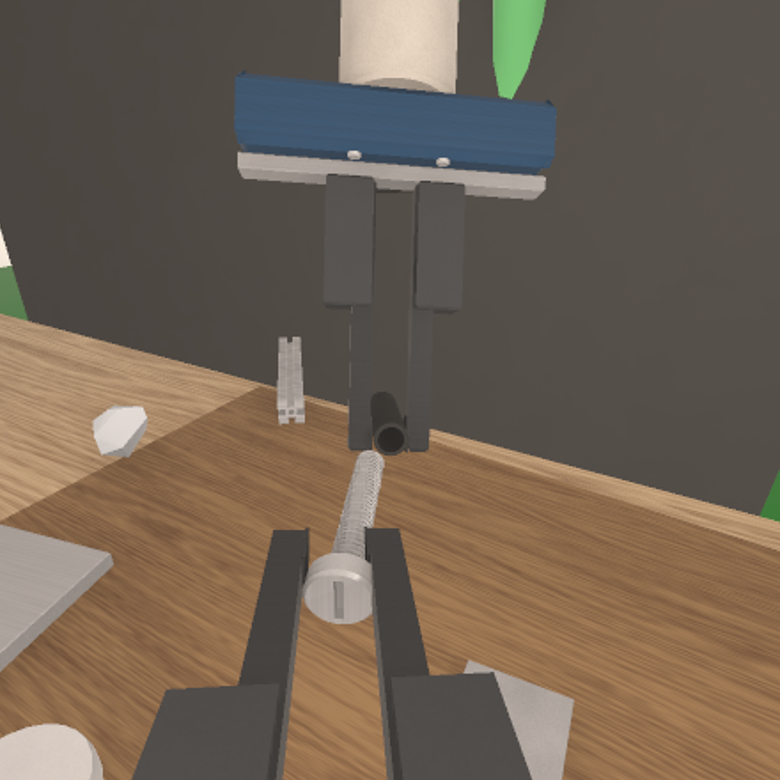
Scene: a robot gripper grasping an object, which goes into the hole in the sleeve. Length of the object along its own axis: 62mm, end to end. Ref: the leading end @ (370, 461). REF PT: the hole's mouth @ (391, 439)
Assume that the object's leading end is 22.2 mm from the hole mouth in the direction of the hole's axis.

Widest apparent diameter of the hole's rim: 27 px
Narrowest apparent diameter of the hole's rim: 25 px
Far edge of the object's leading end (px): (373, 472)
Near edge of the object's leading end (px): (367, 450)
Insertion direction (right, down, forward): [-0.11, -0.29, 0.95]
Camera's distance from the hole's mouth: 21.3 cm
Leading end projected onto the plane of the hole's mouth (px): (367, 439)
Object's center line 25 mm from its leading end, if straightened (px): (374, 493)

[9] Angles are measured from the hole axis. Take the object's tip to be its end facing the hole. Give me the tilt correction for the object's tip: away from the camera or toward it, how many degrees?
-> Away from the camera, 9°

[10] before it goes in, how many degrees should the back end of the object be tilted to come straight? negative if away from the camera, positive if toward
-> +9°

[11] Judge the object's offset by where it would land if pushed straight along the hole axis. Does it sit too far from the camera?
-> No.

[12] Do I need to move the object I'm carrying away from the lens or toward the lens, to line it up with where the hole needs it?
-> I need to move it away from the lens.

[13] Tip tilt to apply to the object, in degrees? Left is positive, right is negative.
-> +12°
